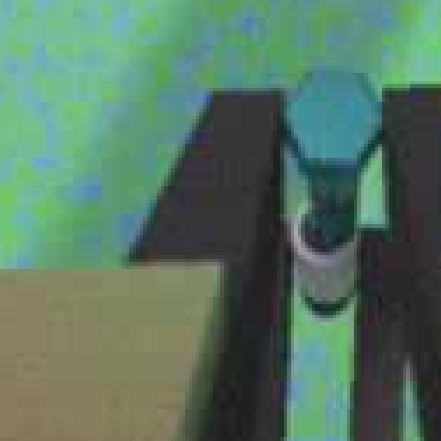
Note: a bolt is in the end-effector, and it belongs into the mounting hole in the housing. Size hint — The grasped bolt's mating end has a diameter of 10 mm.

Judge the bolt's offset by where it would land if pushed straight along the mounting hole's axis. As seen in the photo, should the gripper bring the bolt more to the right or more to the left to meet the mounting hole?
It should bring it more to the left.
